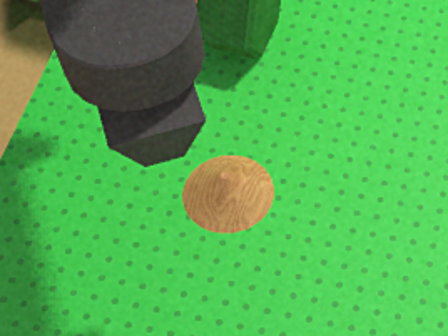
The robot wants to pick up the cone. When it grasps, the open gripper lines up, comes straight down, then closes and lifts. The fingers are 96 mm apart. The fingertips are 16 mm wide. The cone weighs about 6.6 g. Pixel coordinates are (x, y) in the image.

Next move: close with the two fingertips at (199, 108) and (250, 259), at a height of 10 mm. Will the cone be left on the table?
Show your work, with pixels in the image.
Way in: clear.
The fingers overlap it by 8 mm from their tips.
They meet a corner or a slope.
That's too steep for friction to hold.
Answer: Yes.
